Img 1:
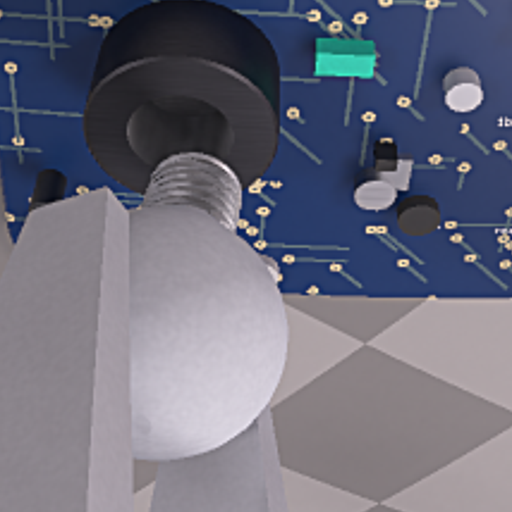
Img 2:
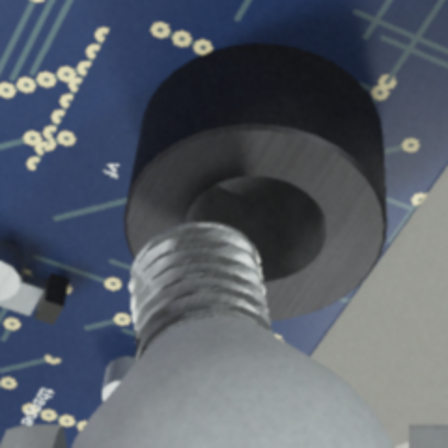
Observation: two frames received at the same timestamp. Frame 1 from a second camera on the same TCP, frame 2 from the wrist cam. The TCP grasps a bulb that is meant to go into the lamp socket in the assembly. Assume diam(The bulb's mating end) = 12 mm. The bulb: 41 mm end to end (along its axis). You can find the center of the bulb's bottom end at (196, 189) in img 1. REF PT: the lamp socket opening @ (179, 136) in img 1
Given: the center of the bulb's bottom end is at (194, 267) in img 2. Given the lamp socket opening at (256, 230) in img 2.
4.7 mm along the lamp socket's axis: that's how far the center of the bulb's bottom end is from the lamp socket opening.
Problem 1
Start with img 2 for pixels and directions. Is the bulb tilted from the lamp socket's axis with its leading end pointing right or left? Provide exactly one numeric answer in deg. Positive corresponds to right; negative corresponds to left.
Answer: -11
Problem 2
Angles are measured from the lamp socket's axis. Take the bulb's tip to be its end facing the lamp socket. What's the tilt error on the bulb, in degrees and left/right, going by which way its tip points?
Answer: 11° left
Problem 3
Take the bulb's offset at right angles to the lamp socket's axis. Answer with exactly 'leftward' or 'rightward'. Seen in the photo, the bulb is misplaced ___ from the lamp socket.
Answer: leftward
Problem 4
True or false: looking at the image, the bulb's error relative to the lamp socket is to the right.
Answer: False
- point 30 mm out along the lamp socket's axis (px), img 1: (156, 319)
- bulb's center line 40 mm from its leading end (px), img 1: (133, 416)
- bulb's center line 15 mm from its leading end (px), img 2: (212, 396)
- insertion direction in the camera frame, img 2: [-0.04, -0.50, 0.87]
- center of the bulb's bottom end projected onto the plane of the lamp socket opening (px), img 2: (198, 231)
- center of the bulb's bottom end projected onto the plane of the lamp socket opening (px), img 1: (199, 165)
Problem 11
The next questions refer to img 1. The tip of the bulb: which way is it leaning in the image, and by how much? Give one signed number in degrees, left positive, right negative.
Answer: -5°
